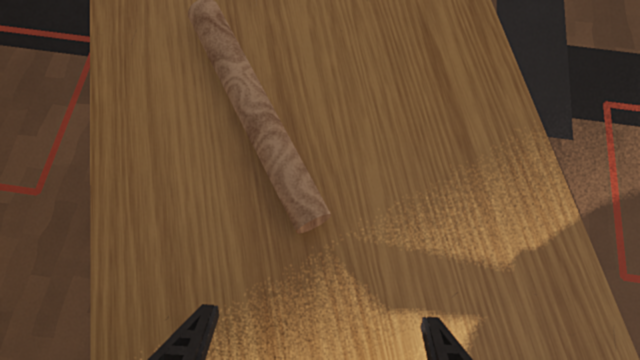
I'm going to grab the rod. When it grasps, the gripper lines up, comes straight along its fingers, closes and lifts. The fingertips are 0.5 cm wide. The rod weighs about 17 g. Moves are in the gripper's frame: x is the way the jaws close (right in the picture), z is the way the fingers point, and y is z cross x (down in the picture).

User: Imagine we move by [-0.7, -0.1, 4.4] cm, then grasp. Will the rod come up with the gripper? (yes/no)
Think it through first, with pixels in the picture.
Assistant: Open fingertips: [229, 228] and [388, 236]
Their height above the table: 1.0 cm
Way in: clear.
The fingers overlap it by 0.1 cm from their tips.
They only catch its edge, so the first finger pushes it aside.
Answer: no

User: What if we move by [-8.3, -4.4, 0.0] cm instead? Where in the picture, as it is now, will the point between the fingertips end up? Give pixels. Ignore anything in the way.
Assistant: [32, 193]

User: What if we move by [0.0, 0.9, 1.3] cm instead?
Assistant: [320, 305]

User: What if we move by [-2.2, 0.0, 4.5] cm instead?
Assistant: [271, 230]

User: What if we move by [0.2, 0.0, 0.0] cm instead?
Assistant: [326, 316]
